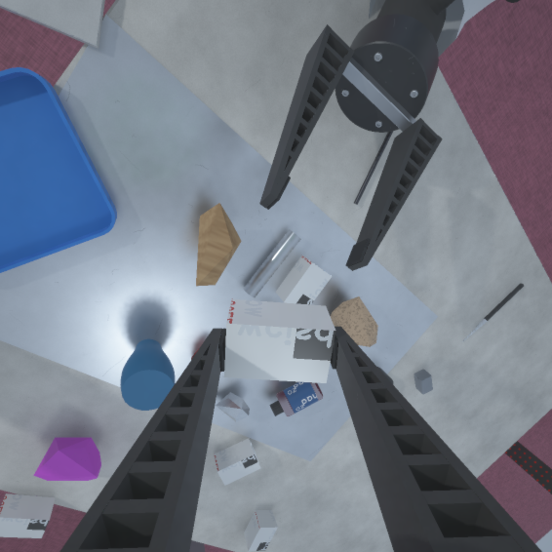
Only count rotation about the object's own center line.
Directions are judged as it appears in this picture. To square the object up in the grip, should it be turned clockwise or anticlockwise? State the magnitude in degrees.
anticlockwise, 5 degrees
